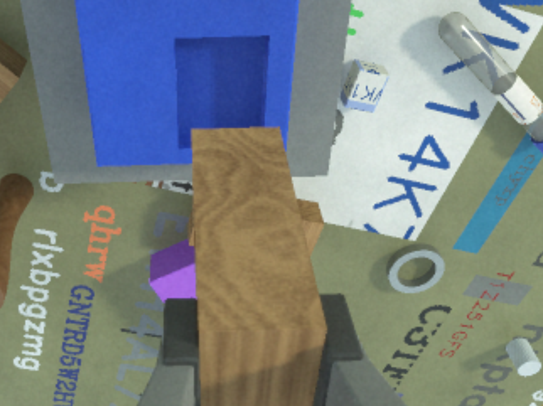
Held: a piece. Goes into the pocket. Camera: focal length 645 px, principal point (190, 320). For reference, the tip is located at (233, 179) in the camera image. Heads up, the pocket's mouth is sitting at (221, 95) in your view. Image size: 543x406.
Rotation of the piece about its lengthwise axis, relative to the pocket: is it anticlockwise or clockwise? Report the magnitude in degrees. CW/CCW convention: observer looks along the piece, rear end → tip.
0°
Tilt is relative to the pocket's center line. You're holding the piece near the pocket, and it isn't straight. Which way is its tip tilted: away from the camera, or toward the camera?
toward
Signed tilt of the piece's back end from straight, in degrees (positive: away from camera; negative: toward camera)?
+2°
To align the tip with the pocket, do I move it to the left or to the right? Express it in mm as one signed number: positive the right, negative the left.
-1
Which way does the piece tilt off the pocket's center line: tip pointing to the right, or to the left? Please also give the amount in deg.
0°
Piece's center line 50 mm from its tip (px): (249, 314)
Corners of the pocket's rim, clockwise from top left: (174, 38), (269, 35), (263, 146), (178, 148)
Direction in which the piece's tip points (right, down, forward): [-0.02, -0.71, 0.71]
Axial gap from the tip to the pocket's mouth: 52 mm
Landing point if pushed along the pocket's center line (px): (222, 94)
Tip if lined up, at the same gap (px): (231, 180)
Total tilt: 2°
